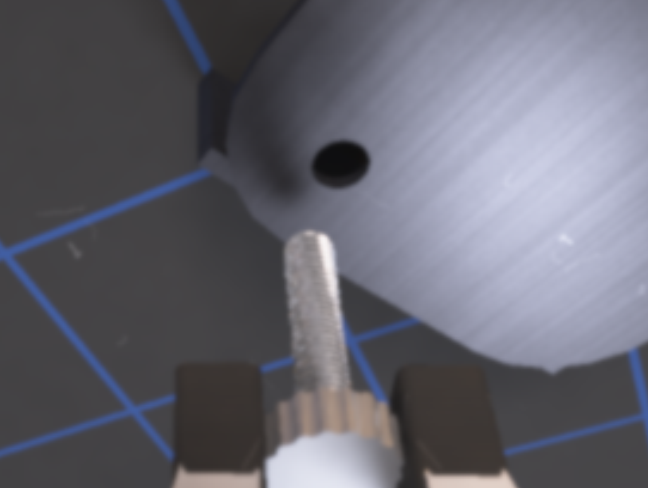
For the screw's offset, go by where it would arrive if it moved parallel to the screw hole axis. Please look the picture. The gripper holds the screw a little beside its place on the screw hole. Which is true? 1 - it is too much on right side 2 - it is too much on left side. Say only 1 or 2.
2

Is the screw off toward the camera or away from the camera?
away from the camera

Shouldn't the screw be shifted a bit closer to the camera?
Yes

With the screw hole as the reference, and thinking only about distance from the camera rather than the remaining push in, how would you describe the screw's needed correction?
Closer to the camera
